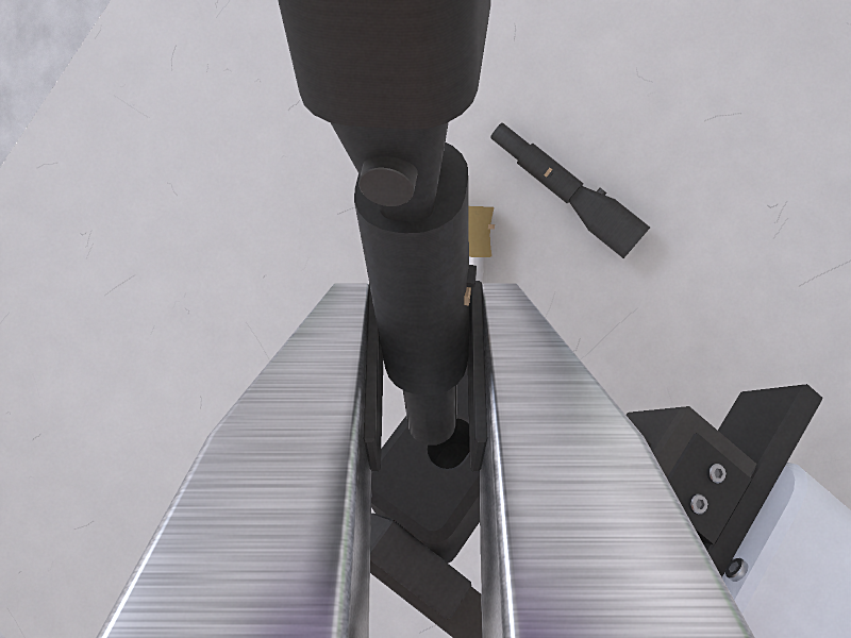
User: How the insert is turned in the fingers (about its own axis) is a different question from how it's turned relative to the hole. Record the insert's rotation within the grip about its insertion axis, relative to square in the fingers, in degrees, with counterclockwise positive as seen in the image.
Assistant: -8°
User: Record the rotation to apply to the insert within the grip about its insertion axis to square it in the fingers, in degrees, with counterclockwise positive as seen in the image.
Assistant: +8°
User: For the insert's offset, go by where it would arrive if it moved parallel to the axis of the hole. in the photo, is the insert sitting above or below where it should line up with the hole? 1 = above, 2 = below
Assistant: 2
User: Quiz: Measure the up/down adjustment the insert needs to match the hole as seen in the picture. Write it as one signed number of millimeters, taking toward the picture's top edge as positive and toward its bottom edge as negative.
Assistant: +3 mm
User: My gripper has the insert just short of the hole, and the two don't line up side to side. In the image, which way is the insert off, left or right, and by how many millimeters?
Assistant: Left, 2 mm
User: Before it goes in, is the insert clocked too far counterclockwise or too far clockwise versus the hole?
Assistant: counterclockwise
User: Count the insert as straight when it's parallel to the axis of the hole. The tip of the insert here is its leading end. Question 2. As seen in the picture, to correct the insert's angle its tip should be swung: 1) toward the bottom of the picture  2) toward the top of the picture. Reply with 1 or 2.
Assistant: 2
